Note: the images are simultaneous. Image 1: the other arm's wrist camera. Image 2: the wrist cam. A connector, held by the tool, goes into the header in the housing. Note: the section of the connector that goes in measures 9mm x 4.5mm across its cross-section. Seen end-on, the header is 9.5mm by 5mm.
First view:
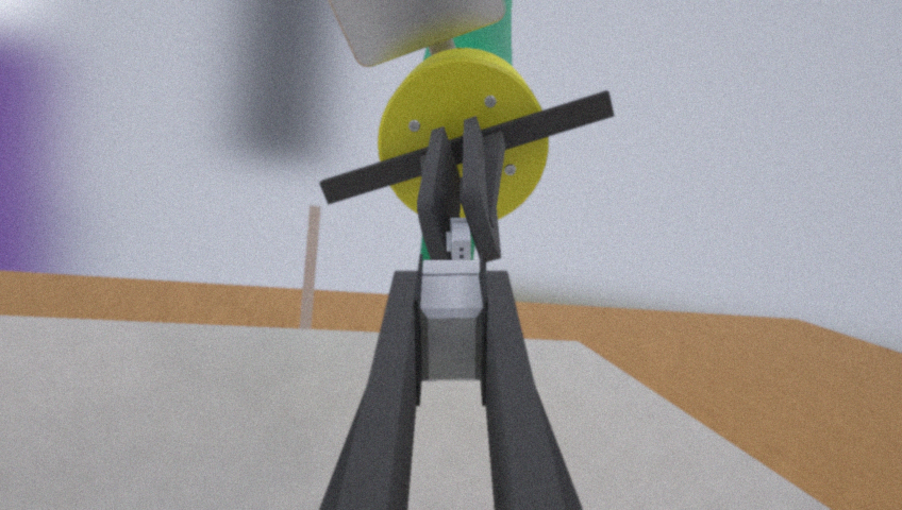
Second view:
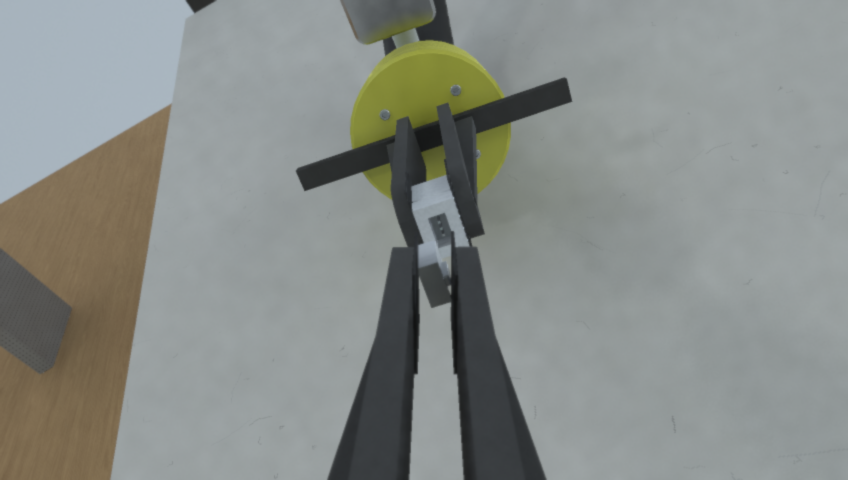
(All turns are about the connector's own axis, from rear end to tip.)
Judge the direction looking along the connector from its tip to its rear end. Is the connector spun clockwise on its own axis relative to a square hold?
yes

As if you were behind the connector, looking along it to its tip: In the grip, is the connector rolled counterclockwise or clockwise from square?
counterclockwise

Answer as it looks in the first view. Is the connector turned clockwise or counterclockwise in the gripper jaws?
clockwise

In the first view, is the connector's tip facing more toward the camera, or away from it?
toward
